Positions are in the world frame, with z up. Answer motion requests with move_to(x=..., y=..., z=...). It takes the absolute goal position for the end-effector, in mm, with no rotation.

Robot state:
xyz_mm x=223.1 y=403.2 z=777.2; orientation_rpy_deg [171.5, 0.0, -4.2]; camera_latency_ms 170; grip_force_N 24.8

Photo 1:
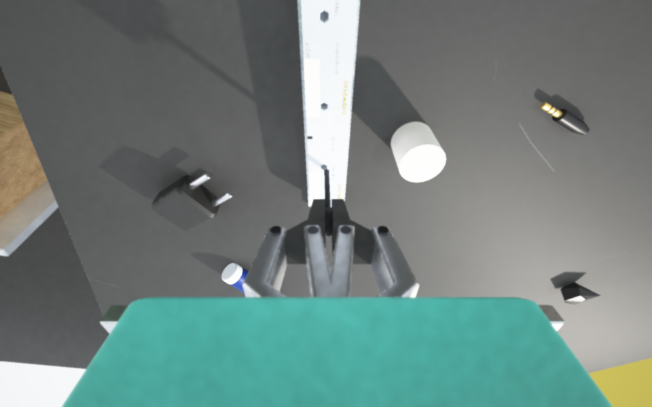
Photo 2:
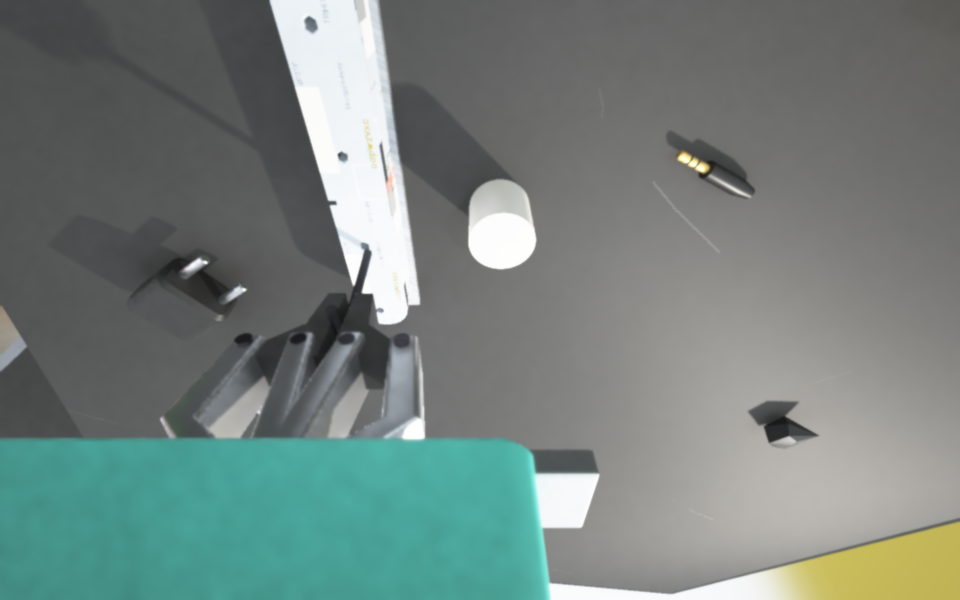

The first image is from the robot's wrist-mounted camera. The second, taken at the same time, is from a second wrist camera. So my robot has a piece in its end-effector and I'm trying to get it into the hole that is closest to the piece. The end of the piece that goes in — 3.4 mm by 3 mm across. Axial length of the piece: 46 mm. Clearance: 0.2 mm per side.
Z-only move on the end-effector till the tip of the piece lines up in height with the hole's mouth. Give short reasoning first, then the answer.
Now at x=223.1 y=403.2 z=777.2
Move by x=0.0 y=0.0 z=-1.6
x: 223.1 + 0.0 = 223.1
y: 403.2 + 0.0 = 403.2
z: 777.2 - 1.6 = 775.6
Answer: move_to(x=223.1, y=403.2, z=775.6)
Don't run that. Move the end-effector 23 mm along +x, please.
move_to(x=246.1, y=403.2, z=777.2)
